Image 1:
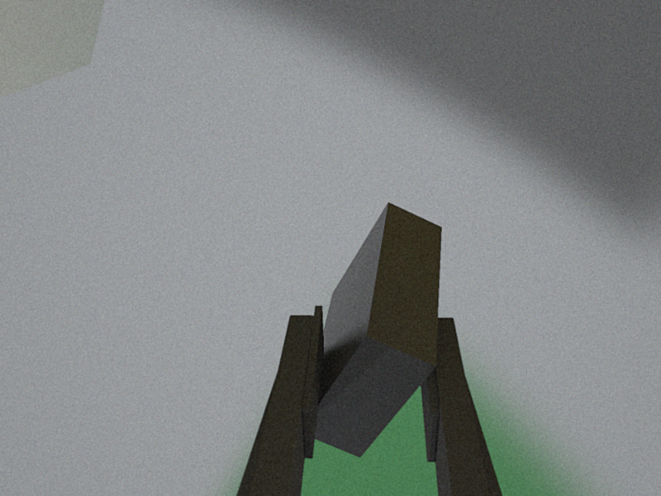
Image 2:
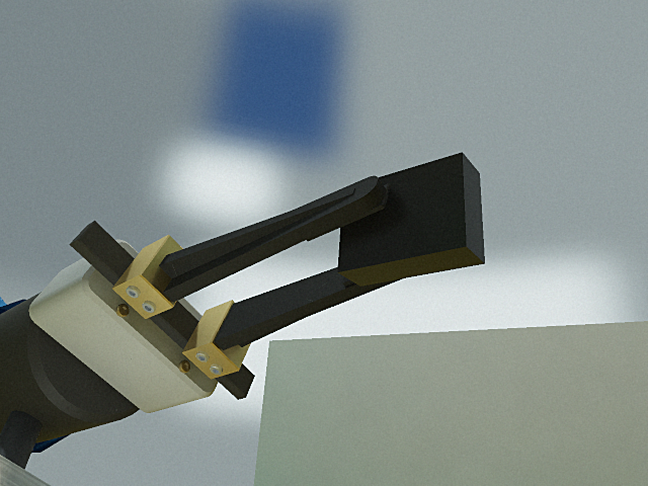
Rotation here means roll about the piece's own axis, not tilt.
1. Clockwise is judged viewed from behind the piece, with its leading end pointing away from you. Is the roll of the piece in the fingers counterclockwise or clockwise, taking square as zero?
Clockwise
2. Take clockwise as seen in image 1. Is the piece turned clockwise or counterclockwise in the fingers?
Clockwise
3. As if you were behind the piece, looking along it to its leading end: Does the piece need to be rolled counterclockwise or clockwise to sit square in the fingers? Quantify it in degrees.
25° counterclockwise
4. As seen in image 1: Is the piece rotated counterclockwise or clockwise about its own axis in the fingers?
Clockwise
